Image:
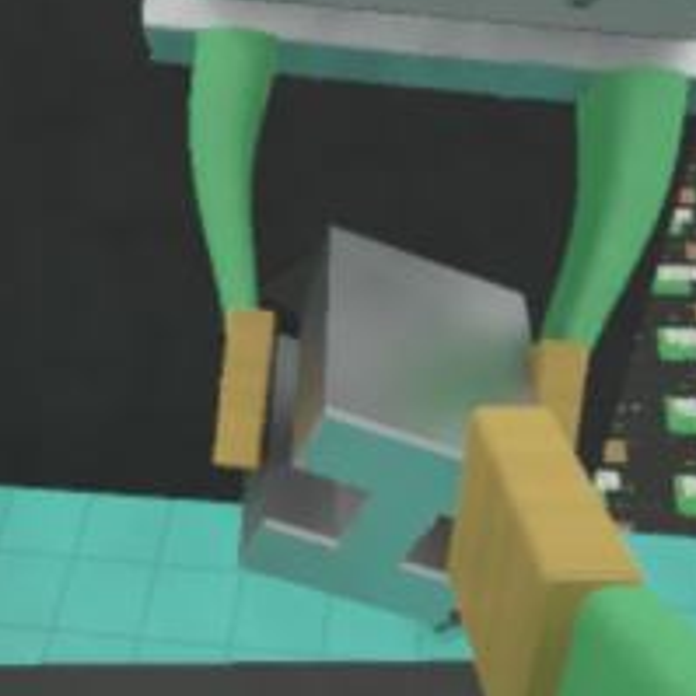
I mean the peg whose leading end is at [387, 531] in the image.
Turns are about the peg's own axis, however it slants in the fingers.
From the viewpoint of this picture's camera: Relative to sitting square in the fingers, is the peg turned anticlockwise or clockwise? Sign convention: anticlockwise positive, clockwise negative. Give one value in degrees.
-16
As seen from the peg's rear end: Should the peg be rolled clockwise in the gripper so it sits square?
Yes
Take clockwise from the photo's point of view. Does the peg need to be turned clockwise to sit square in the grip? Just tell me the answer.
No
